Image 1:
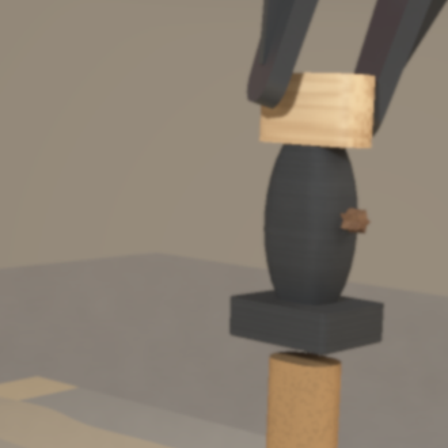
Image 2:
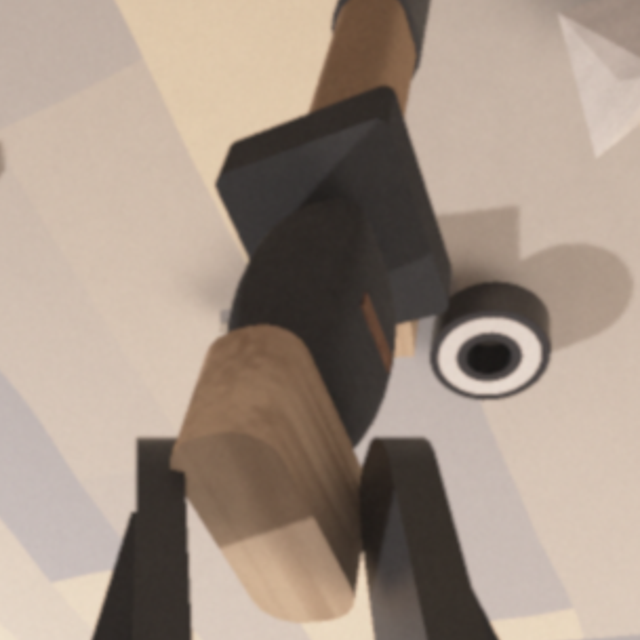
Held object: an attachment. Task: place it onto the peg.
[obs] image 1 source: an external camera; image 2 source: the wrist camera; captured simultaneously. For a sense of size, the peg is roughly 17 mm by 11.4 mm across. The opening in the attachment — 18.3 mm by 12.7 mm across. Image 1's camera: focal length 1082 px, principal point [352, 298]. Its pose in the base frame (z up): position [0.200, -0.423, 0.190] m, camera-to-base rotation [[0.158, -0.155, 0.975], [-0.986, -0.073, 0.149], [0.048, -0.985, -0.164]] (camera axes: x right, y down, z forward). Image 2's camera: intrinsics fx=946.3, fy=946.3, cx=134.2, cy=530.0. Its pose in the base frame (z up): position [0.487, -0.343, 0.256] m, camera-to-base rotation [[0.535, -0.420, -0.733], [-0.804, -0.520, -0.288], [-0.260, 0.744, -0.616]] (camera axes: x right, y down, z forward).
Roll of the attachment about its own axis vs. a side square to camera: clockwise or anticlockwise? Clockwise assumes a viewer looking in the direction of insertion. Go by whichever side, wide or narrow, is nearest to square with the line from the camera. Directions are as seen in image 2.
anticlockwise

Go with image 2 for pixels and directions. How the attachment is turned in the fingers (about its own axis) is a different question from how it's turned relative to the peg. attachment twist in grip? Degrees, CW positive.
-29°

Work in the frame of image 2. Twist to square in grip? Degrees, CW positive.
+29°

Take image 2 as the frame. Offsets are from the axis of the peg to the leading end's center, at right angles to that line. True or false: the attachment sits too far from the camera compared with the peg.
False

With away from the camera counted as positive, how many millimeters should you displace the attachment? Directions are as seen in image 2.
3 mm

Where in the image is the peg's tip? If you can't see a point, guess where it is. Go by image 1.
[305, 358]

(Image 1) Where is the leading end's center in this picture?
[305, 338]

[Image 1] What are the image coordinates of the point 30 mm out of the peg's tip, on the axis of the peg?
[310, 221]

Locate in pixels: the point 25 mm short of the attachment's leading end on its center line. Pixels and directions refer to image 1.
[310, 225]

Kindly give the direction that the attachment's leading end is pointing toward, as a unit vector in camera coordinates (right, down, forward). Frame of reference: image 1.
[-0.05, 0.99, 0.16]

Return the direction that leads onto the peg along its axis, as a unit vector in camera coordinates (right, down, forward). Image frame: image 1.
[-0.05, 0.99, 0.16]

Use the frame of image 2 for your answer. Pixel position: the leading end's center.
[342, 209]

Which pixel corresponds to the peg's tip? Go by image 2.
[335, 209]

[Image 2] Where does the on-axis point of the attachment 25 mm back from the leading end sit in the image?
[314, 327]

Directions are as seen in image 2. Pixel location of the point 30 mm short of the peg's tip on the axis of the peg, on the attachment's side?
[301, 348]

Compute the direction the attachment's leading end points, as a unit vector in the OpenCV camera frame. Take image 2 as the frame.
[0.26, -0.74, 0.62]

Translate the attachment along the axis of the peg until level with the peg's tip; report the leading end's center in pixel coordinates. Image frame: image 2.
[345, 193]

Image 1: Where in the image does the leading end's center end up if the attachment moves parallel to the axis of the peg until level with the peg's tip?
[304, 356]

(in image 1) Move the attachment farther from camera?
No
